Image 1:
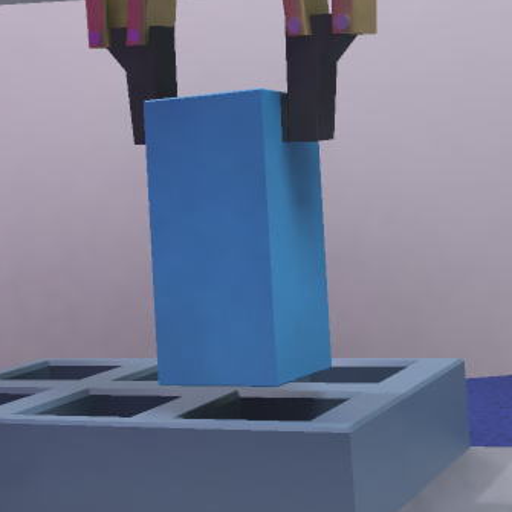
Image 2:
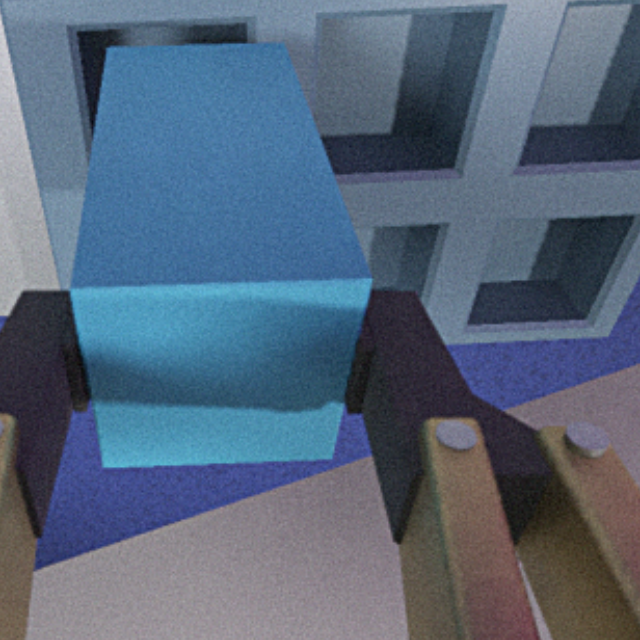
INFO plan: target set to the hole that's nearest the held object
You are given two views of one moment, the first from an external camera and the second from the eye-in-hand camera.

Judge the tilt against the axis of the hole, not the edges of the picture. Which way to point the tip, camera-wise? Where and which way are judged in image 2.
Away from the camera.
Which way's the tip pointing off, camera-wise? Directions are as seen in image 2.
Toward the camera.
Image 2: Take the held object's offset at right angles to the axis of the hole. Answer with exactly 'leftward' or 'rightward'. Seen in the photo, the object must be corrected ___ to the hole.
leftward
